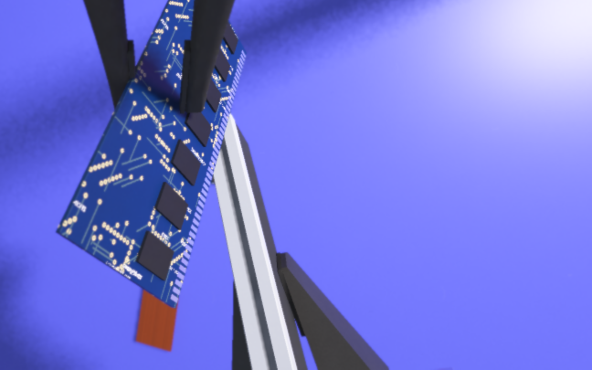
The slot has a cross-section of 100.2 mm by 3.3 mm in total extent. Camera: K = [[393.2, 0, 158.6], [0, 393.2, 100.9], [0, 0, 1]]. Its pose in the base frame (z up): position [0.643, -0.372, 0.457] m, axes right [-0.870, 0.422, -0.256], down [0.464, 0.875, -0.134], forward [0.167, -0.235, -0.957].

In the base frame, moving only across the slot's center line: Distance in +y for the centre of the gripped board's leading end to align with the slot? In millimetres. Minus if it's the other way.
24.9
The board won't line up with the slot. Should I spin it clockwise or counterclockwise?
Spin it 21° counterclockwise.
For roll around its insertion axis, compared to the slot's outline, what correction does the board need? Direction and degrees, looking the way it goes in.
Counterclockwise 21°
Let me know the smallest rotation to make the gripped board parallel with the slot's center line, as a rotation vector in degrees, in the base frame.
[-16, -3, -1]
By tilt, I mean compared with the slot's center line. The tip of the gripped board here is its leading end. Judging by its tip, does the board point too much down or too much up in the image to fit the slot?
down
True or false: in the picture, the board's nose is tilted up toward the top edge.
False
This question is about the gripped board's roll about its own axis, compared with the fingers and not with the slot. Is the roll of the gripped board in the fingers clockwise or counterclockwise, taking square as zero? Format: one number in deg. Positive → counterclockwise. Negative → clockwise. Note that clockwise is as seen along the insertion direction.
-22
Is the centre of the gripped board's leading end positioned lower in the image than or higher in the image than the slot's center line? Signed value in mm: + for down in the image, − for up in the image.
-27.7
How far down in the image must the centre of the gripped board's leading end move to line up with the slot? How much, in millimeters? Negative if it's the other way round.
27.7
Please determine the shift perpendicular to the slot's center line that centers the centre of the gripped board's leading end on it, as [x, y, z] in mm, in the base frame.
[6.6, 24.9, 10.5]
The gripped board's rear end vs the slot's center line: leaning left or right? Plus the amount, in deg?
left, 8°
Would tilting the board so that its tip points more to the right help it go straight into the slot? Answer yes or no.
no
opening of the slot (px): (245,250)
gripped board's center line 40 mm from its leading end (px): (156,78)
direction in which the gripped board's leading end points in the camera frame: [0.51, 0.63, 0.59]
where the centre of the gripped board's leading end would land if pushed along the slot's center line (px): (231,174)
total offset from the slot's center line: 27.8 mm
